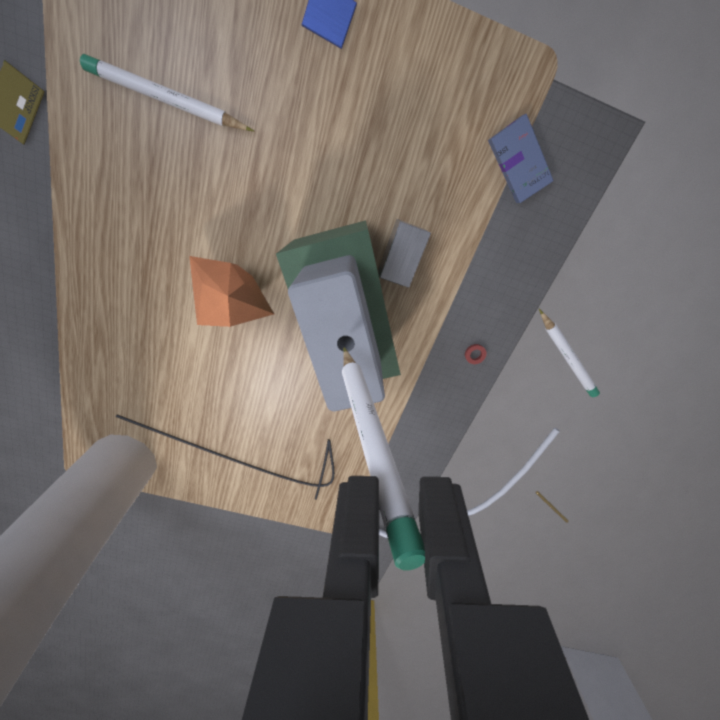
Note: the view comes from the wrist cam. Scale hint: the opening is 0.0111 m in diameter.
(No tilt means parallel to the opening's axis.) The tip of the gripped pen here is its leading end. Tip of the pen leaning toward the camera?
Yes
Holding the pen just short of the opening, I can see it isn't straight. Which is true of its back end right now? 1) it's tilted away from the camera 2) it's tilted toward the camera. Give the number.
1
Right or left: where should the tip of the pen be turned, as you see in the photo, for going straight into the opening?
right
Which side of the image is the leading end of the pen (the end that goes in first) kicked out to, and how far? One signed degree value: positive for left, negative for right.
12°
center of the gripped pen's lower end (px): (344, 348)
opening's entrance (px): (345, 343)
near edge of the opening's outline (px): (346, 335)
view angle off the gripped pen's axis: 33°
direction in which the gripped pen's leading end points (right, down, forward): [-0.20, -0.54, 0.82]
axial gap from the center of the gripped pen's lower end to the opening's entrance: 8 mm
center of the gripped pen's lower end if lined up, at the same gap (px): (345, 349)
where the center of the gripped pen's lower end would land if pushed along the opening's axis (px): (345, 342)
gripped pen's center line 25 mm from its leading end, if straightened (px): (342, 367)
